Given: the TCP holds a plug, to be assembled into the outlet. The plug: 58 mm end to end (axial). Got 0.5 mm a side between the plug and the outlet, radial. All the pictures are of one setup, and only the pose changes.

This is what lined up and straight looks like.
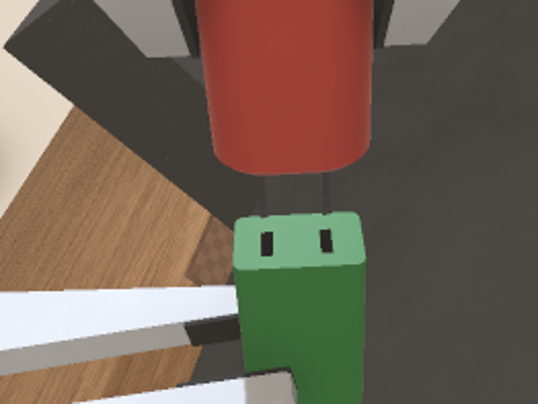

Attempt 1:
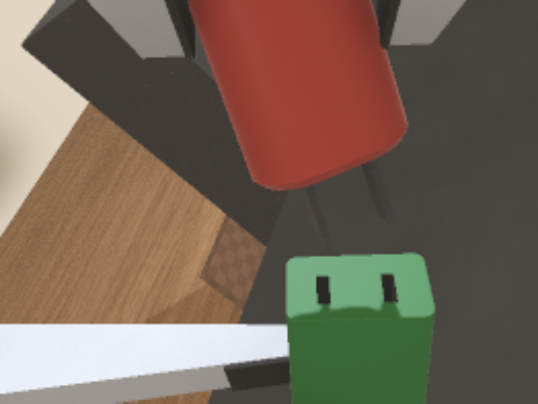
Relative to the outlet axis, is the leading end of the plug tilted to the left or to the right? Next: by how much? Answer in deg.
17° right

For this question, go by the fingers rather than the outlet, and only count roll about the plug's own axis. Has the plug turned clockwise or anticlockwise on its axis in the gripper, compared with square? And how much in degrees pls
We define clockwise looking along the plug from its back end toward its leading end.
14° anticlockwise

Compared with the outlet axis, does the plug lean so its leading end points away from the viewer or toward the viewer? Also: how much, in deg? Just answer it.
16° toward

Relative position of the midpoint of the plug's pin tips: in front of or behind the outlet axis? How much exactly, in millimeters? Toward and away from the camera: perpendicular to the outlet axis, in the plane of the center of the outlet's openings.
4.8 mm behind

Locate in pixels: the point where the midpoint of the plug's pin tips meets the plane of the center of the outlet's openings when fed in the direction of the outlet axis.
(355, 270)

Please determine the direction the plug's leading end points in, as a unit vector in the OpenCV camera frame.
[0.32, 0.91, 0.26]

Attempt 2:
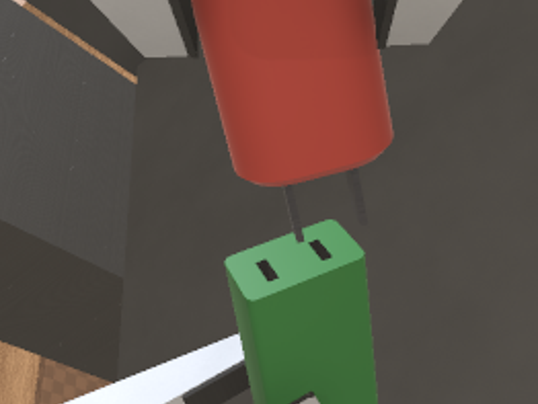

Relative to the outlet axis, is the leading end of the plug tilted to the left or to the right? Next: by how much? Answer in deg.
4° right

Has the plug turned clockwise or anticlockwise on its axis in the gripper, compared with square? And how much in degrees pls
8° anticlockwise

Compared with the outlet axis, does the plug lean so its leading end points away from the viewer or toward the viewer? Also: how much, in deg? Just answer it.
6° toward

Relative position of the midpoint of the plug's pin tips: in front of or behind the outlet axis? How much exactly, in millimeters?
8.9 mm in front

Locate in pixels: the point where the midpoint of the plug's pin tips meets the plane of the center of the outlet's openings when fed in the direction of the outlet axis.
(336, 282)

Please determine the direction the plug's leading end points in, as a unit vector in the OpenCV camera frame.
[0.20, 0.91, 0.37]

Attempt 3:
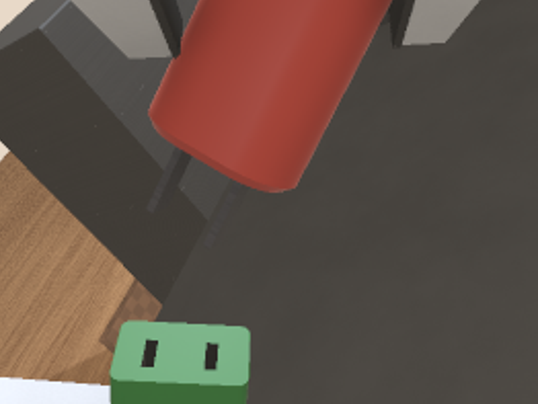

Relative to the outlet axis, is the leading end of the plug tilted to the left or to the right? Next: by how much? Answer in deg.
22° left

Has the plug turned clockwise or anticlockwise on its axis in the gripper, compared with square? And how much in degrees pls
19° clockwise

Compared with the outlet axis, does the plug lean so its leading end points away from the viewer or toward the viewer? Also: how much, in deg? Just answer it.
13° toward

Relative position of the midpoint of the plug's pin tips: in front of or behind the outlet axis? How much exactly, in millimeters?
0.1 mm behind

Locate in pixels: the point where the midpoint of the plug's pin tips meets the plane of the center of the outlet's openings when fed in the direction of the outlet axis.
(179, 354)

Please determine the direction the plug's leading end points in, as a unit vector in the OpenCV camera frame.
[-0.44, 0.88, 0.19]
